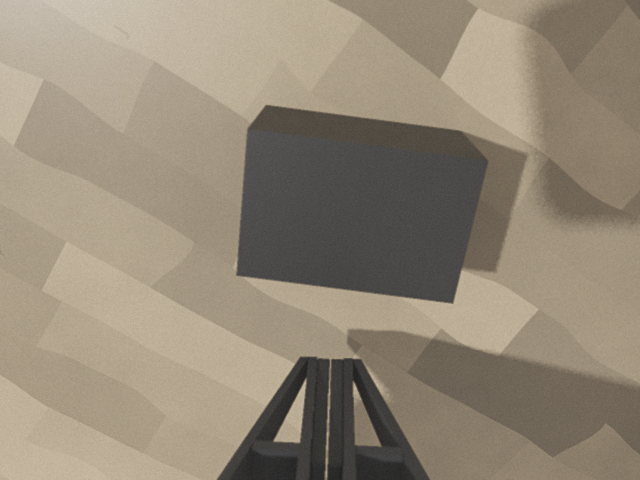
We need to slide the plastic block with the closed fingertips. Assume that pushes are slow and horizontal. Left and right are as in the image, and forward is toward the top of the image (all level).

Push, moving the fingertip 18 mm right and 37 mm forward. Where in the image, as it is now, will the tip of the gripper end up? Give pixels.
[437, 187]

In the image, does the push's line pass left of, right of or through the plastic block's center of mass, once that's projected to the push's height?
Right of it

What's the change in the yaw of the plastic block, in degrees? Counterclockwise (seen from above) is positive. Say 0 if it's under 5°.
38

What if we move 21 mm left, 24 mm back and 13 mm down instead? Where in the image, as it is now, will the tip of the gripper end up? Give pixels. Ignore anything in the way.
[243, 417]

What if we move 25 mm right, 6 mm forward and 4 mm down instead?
[455, 331]

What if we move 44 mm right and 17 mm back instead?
[543, 441]

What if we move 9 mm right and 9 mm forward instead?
[378, 326]

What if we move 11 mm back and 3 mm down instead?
[330, 403]

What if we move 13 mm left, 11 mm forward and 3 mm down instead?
[264, 308]
